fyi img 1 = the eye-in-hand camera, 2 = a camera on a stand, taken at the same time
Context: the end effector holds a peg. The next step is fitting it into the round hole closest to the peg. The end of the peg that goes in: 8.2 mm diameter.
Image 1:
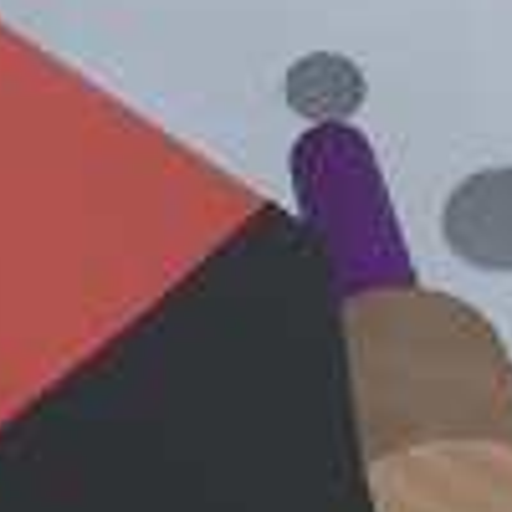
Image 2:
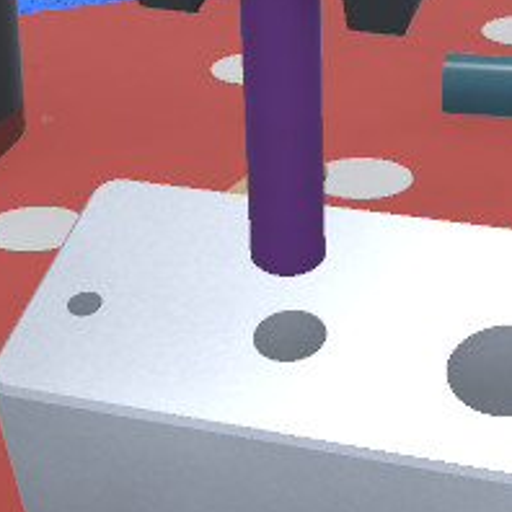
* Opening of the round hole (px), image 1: [324, 89]
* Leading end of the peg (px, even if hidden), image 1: [330, 158]
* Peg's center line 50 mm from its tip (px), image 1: [419, 472]
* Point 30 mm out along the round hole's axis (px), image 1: [315, 259]
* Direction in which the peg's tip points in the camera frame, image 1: [-0.16, -0.47, 0.87]
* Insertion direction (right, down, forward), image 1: [-0.02, -0.58, 0.81]
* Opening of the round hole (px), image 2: [289, 335]
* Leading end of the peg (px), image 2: [288, 259]
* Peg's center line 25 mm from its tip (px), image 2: [281, 54]
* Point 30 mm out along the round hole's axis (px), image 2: [257, 128]
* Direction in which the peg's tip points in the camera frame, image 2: [0.06, 0.87, 0.49]
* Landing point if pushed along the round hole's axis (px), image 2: [300, 338]
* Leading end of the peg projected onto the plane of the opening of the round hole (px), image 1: [333, 96]
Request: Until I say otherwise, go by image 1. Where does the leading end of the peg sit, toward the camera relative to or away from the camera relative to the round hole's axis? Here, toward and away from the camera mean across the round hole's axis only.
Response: Away
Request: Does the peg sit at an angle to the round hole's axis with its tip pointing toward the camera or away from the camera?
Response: Away
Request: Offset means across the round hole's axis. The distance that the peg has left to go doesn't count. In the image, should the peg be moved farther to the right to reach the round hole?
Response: No
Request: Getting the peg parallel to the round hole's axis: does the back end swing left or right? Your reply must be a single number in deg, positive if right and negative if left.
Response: -8
